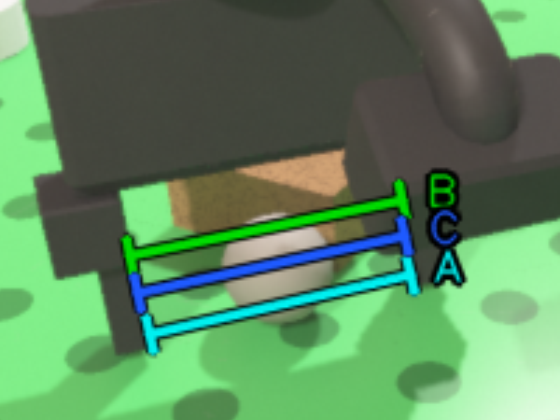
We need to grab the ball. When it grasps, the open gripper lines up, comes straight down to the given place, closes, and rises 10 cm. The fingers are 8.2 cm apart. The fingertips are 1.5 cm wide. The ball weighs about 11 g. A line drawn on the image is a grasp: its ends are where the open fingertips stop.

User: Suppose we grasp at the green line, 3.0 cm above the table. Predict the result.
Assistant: It slips out of the fingers as they lift.
